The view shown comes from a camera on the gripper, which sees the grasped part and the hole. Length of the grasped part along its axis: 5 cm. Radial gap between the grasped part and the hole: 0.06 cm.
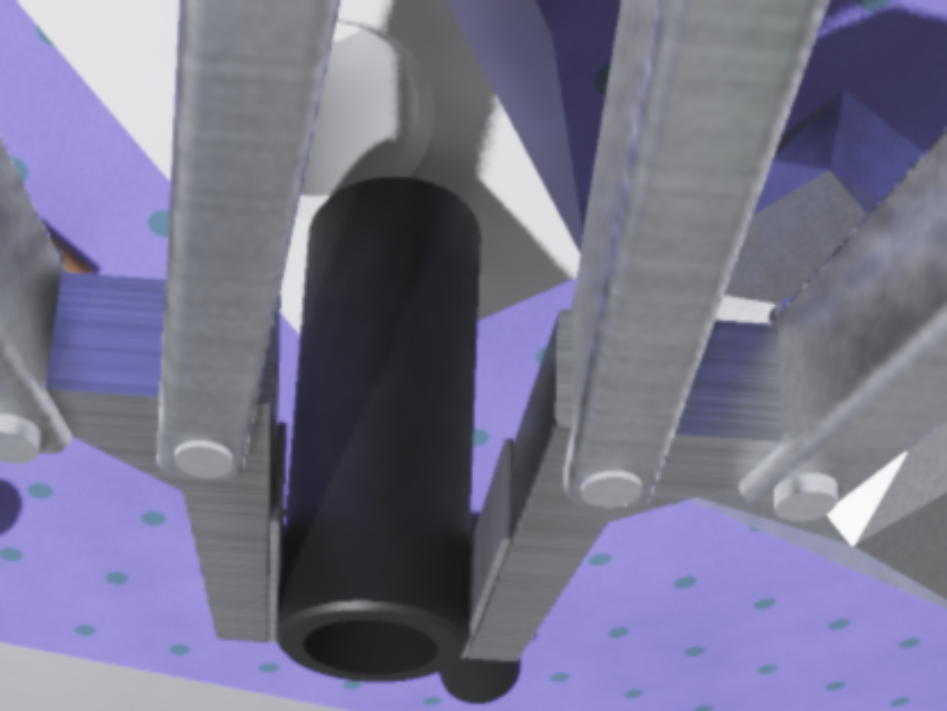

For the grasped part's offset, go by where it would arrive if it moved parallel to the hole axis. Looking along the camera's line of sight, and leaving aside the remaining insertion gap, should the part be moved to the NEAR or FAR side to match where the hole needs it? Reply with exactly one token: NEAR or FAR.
NEAR
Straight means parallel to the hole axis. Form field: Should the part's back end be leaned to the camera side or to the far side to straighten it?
The back end should be leaned 6° to the camera side.
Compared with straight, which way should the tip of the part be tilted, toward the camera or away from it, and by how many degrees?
Away from the camera, 6°
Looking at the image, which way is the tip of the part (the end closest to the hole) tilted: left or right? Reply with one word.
right
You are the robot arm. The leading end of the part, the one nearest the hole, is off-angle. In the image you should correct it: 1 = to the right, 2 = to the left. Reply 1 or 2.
2
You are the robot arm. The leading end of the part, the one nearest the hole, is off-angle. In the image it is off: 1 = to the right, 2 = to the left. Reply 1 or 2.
1
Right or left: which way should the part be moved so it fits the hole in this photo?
left
